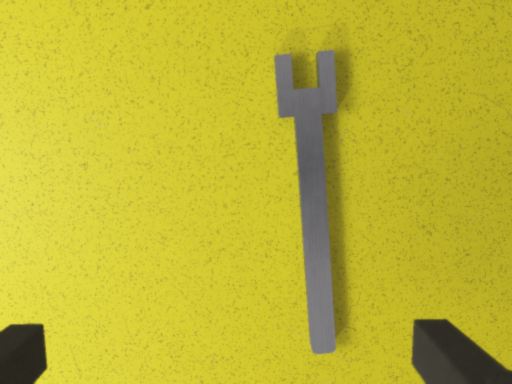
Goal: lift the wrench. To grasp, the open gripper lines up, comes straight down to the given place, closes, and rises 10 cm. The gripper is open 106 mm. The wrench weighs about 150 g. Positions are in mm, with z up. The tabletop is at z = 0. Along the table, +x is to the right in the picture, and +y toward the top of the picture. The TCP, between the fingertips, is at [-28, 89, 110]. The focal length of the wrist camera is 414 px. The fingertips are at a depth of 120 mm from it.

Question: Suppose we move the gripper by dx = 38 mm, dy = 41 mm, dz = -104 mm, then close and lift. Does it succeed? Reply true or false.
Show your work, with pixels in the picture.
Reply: Open fingertips: [210, 171] and [412, 169]
Their height above the table: 5 mm
Way in: clear.
The fingers overlap it by 3 mm from their tips.
Width at the pads: 14 mm
Once gripped, the pads press on it head-on.
Weight: about 150 g
Center of mass: [312, 195], 13 mm horizontally from the middle of where it's gripped
The pads can hold that.
Answer: true

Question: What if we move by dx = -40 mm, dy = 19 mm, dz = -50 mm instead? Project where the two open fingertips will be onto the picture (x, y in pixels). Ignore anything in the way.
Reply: [3, 237] and [268, 235]

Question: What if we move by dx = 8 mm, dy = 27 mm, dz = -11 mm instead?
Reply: [82, 246] and [428, 242]
